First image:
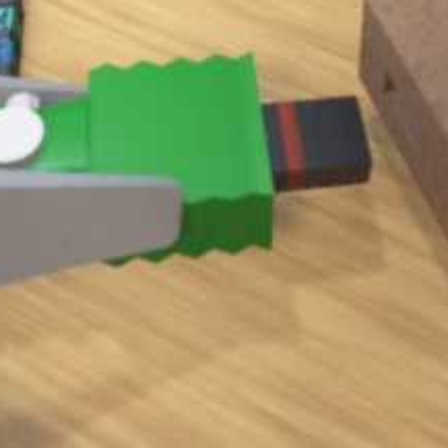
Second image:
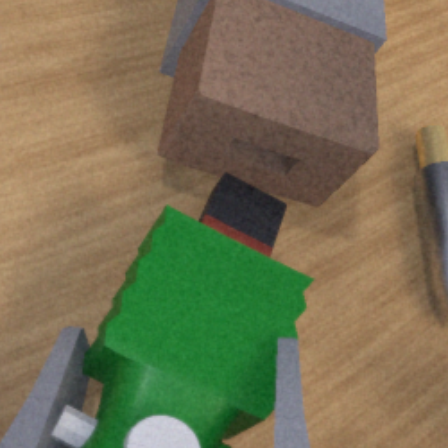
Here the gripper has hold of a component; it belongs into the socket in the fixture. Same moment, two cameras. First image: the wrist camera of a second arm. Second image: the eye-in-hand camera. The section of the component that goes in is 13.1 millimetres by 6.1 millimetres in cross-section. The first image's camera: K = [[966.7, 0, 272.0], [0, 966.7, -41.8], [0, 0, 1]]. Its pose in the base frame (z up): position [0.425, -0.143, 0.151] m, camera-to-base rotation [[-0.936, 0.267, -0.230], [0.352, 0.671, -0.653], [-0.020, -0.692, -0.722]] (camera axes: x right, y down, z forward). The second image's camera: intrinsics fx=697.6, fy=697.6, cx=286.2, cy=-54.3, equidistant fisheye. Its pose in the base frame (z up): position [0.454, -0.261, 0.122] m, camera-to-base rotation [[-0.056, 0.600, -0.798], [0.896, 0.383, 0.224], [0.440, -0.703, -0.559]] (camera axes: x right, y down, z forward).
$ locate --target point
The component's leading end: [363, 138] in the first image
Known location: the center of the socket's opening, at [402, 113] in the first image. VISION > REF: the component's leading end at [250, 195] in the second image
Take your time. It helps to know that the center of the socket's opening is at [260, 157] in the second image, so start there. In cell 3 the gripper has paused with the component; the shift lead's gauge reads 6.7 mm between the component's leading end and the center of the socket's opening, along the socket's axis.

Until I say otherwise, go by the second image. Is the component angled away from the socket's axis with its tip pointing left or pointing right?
right
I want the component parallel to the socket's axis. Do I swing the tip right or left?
left
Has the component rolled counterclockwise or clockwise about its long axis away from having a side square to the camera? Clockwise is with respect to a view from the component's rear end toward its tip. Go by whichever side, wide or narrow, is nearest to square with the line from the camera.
clockwise
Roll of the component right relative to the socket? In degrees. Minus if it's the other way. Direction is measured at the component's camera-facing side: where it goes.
-1
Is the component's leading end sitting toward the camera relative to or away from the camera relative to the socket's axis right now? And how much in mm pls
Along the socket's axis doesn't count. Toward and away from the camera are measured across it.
3.3 mm away
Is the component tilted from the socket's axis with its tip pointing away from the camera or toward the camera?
away
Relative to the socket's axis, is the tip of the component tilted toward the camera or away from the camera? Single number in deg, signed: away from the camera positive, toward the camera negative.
7
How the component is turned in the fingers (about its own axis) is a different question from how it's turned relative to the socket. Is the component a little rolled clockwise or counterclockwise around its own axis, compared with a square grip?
clockwise
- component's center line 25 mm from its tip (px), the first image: [209, 153]
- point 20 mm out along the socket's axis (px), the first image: [286, 151]
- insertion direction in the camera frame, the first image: [0.94, -0.27, 0.23]
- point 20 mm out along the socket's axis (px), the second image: [251, 249]
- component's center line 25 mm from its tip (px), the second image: [207, 303]
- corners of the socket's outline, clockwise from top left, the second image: [234, 137], [299, 159], [285, 175], [221, 155]
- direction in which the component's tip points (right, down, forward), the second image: [0.24, -0.46, 0.85]
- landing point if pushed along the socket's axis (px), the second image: [253, 166]
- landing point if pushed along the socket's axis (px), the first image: [400, 125]
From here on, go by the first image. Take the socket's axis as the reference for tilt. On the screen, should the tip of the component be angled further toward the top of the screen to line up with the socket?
Yes
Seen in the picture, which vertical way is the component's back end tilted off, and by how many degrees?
Up, 13°
